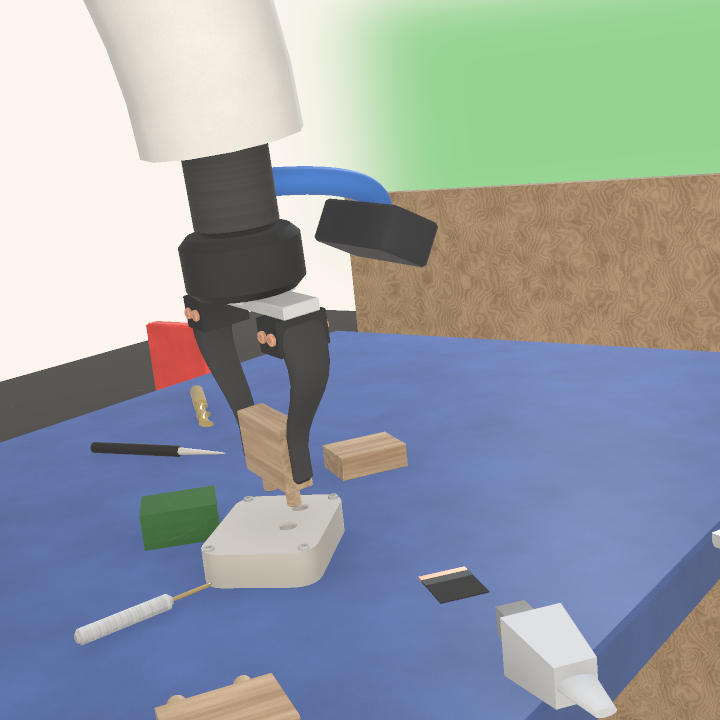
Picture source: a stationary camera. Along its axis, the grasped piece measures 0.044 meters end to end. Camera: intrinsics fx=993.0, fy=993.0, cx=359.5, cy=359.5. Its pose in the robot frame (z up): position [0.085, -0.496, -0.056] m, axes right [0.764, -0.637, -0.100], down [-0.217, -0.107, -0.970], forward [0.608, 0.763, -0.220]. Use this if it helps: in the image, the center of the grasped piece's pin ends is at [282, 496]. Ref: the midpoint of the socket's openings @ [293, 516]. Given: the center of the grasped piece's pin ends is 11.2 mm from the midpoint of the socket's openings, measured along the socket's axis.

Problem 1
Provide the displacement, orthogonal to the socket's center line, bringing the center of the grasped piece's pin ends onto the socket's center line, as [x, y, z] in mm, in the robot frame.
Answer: [3.1, -3.4, 0.0]
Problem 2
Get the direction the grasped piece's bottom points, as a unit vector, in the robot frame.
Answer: [0.08, 0.06, -1.00]
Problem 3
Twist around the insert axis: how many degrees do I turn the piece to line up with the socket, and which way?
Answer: 43°, clockwise
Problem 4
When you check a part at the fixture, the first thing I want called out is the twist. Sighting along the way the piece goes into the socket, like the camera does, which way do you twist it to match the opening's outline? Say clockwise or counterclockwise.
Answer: clockwise
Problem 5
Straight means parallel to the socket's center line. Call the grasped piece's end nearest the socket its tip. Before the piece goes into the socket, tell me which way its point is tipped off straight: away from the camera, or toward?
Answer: Away
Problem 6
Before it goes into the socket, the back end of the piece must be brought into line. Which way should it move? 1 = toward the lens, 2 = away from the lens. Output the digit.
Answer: 2
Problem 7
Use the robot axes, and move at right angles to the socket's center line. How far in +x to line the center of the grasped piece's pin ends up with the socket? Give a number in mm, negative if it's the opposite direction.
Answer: +3
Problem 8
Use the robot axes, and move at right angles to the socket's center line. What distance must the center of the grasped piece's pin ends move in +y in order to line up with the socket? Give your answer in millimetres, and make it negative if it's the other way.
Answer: -3
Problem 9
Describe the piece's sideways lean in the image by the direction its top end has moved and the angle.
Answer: Left, 2°
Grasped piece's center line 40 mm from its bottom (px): [270, 424]
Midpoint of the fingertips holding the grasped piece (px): [277, 468]
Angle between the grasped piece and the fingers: 0°
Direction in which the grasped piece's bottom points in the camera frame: [0.13, 0.94, 0.31]
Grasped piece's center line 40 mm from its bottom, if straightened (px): [273, 421]
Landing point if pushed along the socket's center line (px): [285, 516]
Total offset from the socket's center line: 5 mm
